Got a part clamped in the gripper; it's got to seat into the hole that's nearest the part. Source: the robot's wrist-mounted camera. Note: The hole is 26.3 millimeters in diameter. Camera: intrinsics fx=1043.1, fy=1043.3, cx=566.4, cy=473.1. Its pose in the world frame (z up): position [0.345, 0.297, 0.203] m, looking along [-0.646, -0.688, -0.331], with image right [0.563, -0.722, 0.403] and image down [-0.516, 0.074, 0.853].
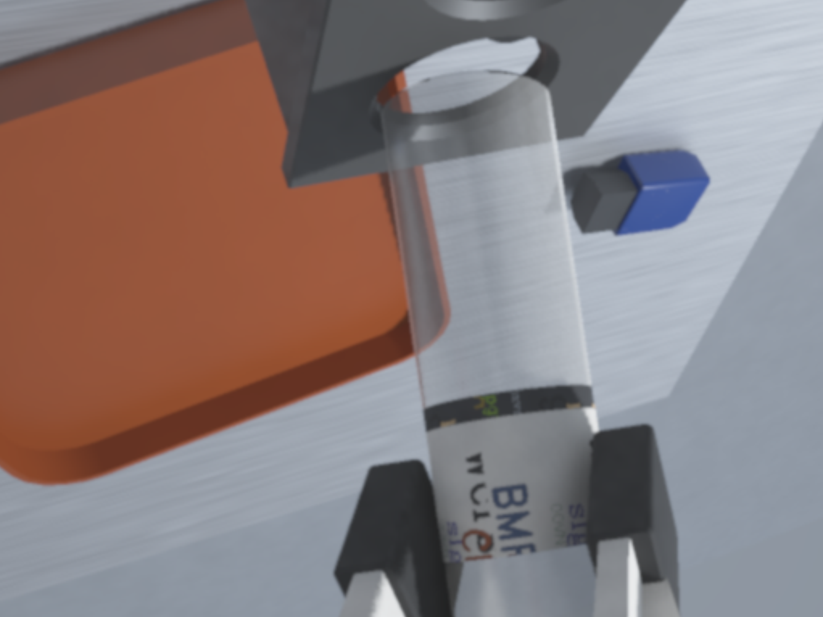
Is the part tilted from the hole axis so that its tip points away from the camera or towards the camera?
towards
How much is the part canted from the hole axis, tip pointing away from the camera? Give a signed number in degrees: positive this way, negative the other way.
-2
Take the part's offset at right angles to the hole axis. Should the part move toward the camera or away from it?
away
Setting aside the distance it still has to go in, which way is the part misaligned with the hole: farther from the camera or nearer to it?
Nearer
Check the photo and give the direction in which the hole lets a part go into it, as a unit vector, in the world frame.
[0.28, 0.12, -0.95]
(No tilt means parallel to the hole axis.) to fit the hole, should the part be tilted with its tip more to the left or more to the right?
left
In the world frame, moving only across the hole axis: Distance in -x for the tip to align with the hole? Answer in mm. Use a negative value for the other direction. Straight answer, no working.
0.9
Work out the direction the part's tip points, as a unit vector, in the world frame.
[0.42, 0.02, -0.91]
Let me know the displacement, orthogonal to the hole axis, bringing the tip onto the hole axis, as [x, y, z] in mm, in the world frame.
[-0.9, -1.7, -0.5]
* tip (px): (465, 101)
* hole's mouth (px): (465, 92)
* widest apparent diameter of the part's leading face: 152 px
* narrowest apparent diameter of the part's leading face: 58 px
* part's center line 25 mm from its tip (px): (489, 271)
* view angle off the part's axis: 69 degrees
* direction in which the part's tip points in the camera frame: [-0.14, -0.99, 0.01]
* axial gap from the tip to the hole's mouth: 2.2 mm
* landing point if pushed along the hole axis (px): (460, 88)
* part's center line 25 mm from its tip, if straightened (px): (518, 262)
